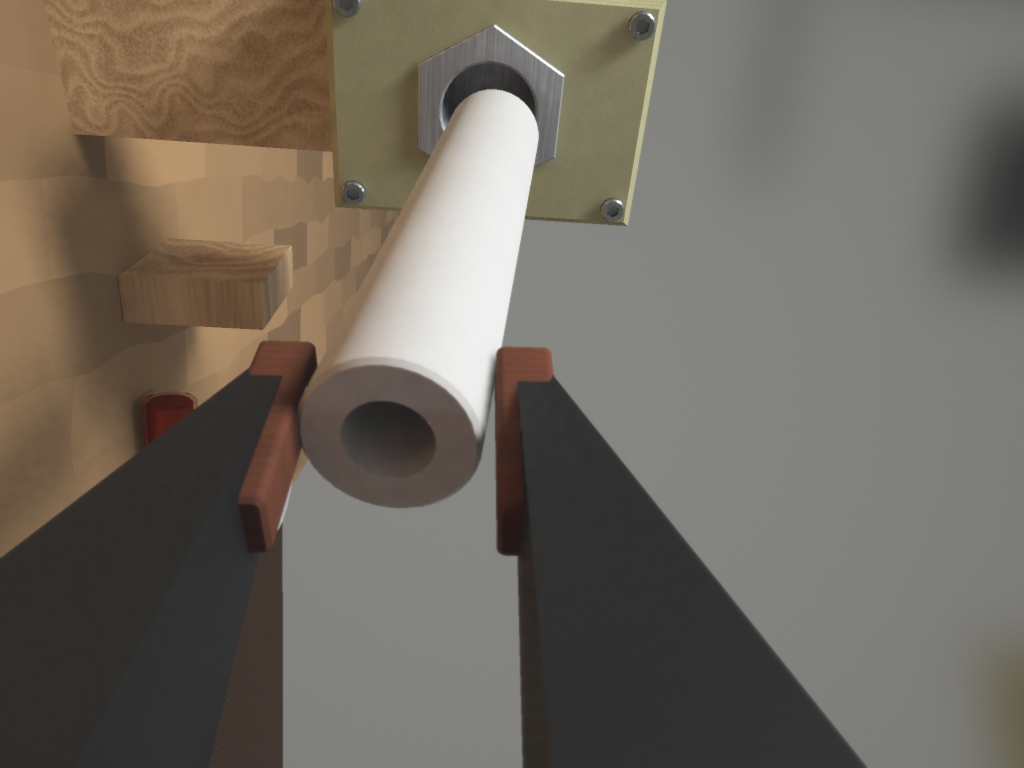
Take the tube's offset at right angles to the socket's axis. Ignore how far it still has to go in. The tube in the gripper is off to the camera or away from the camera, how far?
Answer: Away from the camera, 3.2 mm.
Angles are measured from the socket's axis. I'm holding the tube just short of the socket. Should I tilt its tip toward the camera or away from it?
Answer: Toward the camera.
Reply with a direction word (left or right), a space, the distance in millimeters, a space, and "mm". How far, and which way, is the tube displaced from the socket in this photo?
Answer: right 1.0 mm
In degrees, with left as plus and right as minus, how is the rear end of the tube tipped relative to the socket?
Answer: +6°
